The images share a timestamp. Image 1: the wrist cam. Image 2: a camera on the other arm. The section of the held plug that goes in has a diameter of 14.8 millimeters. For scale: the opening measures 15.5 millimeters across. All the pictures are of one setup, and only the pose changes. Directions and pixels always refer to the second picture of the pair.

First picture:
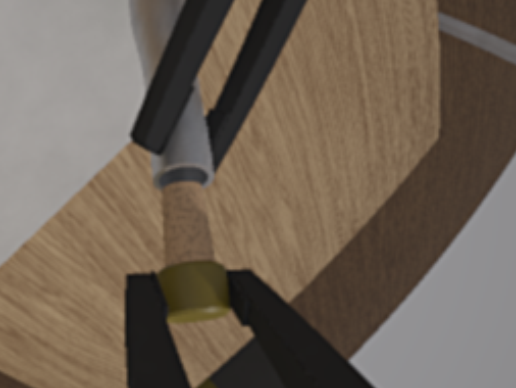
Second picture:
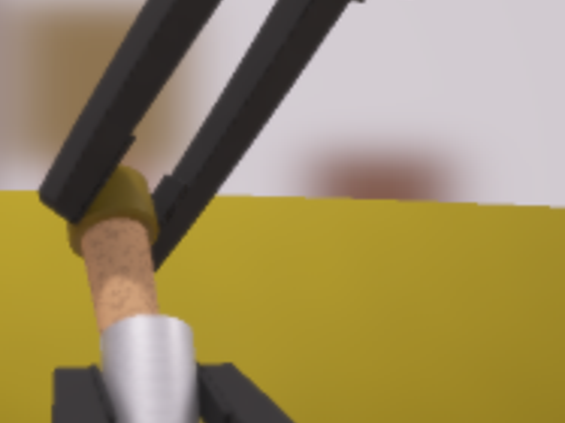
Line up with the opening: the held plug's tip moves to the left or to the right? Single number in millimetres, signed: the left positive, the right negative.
-3.1

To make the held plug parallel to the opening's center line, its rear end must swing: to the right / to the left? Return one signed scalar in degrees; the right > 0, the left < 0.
6

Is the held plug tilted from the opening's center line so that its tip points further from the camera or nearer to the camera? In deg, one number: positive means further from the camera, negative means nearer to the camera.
-1
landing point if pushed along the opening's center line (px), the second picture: [131, 343]

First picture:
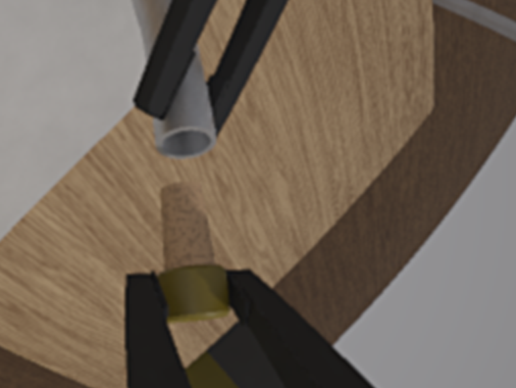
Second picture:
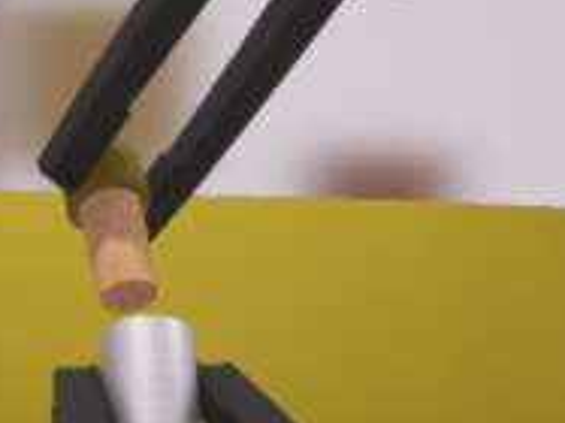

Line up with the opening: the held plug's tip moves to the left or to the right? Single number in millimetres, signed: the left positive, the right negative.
-3.2

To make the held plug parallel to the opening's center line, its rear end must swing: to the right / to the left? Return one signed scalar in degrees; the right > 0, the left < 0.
8

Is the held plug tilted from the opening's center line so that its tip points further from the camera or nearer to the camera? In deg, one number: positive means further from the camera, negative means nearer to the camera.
-2
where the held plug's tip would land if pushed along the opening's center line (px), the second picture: [131, 349]

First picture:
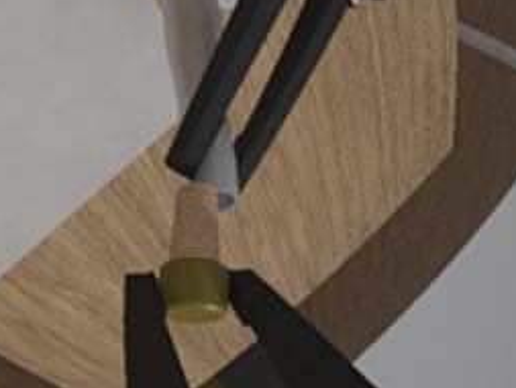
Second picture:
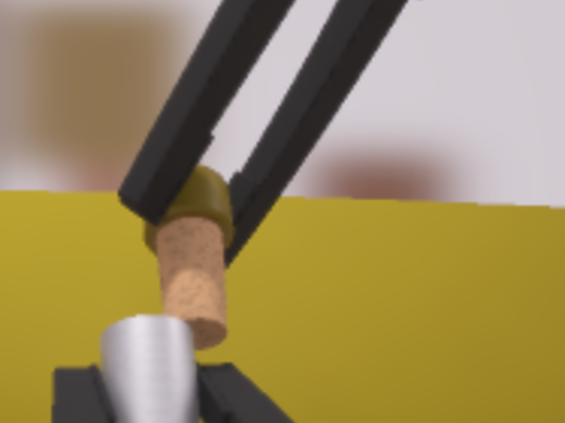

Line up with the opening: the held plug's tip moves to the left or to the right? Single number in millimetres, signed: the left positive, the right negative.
10.3

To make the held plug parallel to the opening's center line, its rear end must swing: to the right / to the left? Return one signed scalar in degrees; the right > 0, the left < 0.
-2

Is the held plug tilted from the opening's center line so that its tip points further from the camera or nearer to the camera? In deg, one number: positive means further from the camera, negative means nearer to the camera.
-4
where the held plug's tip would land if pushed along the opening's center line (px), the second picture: [196, 337]

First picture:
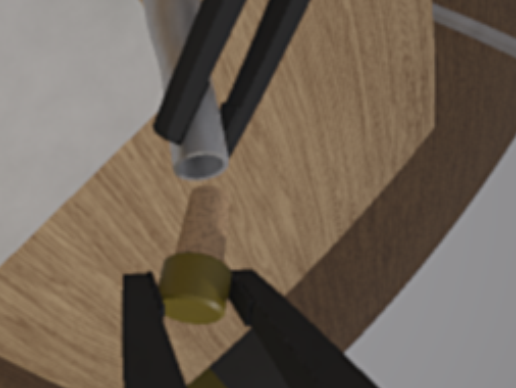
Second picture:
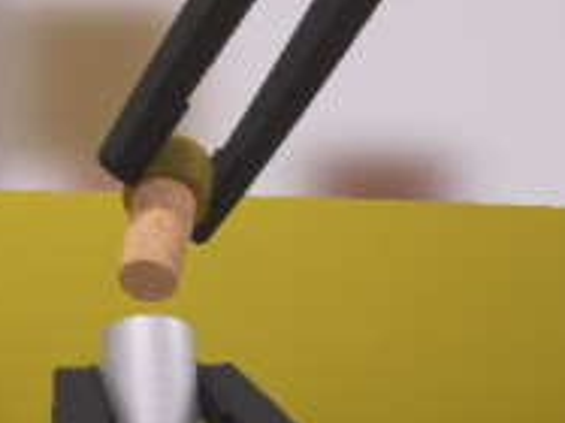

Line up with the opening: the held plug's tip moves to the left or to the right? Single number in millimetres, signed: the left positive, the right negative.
1.1

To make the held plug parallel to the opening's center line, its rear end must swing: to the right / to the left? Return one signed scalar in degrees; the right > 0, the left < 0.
-12

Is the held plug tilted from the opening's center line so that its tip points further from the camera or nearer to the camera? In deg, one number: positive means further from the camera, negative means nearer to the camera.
-12
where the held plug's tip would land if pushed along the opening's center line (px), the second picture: [151, 333]

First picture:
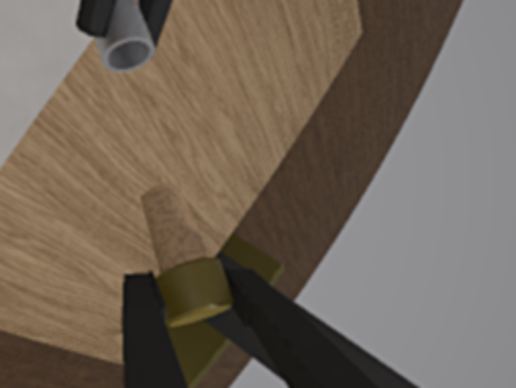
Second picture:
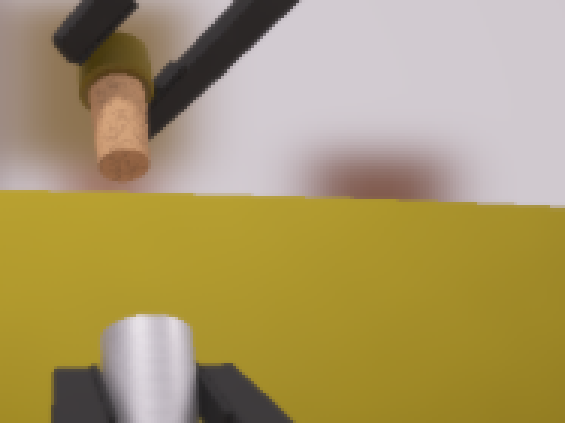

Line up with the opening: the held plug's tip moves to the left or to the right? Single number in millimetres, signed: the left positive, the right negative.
-2.3

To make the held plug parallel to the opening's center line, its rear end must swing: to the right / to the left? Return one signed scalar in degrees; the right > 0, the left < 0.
1

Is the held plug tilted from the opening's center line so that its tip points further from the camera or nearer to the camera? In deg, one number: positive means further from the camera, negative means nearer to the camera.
1
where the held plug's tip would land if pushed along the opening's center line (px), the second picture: [136, 350]
